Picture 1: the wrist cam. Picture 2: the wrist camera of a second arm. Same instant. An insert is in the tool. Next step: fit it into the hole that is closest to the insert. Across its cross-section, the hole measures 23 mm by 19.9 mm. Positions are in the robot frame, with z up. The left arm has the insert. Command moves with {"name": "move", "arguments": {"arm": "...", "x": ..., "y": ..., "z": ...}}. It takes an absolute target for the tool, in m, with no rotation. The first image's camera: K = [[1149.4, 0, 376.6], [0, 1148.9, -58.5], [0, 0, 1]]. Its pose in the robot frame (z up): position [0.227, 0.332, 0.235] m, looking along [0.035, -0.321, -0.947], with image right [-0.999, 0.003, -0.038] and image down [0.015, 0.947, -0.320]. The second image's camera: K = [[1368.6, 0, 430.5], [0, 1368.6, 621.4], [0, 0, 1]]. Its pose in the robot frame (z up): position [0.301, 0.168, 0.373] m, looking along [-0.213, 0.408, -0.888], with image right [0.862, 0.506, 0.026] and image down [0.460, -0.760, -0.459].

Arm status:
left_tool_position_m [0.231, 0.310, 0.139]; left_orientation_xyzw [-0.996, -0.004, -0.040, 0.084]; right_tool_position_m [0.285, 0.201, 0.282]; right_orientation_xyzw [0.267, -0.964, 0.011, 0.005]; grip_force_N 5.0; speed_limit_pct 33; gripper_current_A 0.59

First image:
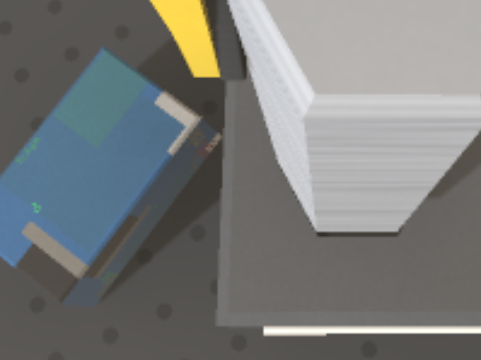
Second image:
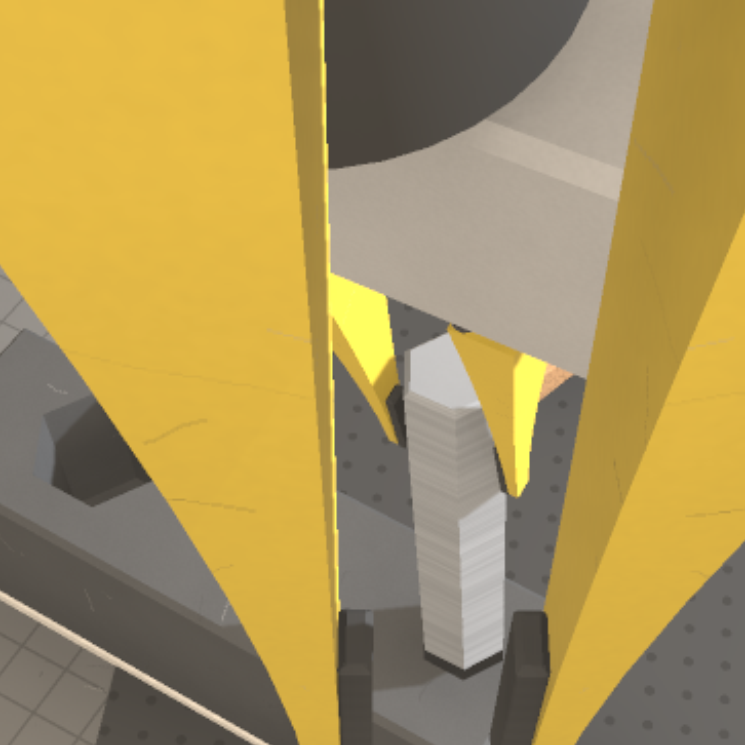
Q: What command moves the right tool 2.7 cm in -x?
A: {"name": "move", "arguments": {"arm": "right", "x": 0.258, "y": 0.201, "z": 0.282}}

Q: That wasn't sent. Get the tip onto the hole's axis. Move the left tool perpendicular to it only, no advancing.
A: {"name": "move", "arguments": {"arm": "left", "x": 0.231, "y": 0.310, "z": 0.139}}

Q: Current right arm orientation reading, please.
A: [0.267, -0.964, 0.011, 0.005]
